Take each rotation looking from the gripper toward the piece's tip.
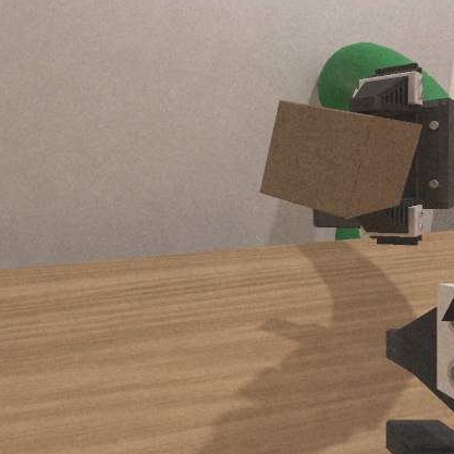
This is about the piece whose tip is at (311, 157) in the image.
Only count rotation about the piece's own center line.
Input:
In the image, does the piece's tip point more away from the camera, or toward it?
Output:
toward

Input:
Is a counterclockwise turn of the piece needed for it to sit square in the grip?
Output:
no

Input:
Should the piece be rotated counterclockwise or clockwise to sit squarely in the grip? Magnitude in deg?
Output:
clockwise, 16 degrees
